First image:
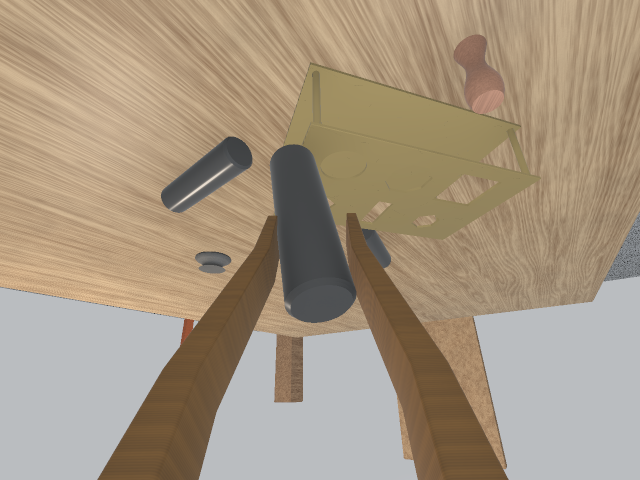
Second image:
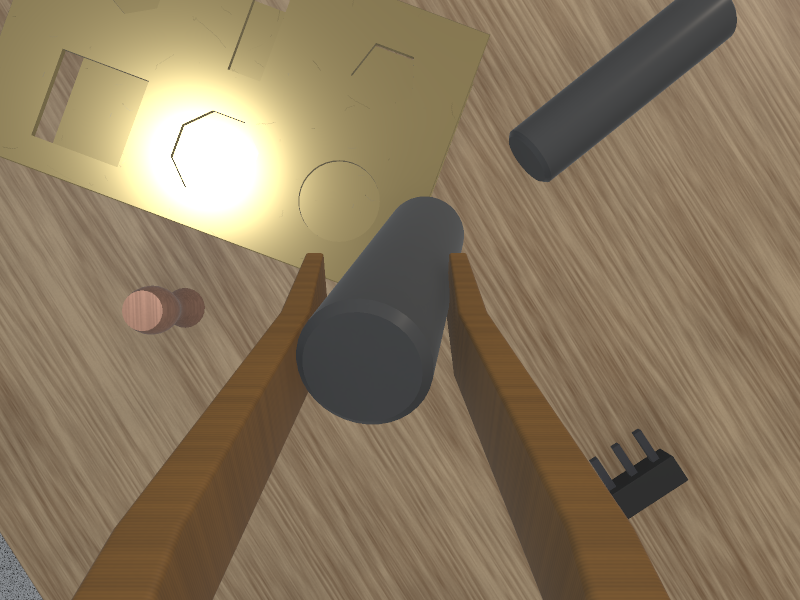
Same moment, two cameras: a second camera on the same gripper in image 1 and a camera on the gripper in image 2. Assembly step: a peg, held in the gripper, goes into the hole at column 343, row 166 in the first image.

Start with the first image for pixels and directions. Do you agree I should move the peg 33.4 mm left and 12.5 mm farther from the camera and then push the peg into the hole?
Not yet. That move goes the wrong way. Swing the peg's back end 9° left and 21° farther from the camera, pivoting on its tip. Move the peg 33.4 mm right and 12.5 mm farther from the camera. Then push it straight in.
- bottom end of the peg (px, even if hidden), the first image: (292, 163)
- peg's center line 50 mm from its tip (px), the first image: (302, 213)
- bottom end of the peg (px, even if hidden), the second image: (425, 233)
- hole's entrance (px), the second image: (339, 201)
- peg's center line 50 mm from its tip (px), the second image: (405, 276)
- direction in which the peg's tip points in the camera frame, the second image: [0.16, -0.36, 0.92]
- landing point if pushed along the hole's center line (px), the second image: (425, 235)
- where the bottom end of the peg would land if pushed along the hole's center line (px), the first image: (292, 155)

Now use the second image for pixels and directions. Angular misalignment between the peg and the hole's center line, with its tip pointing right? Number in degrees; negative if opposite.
9

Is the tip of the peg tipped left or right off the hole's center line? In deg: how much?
right, 9°

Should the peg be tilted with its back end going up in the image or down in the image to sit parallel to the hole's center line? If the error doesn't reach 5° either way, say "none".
up

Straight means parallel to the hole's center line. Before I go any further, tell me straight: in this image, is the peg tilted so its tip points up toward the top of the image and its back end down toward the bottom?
Yes
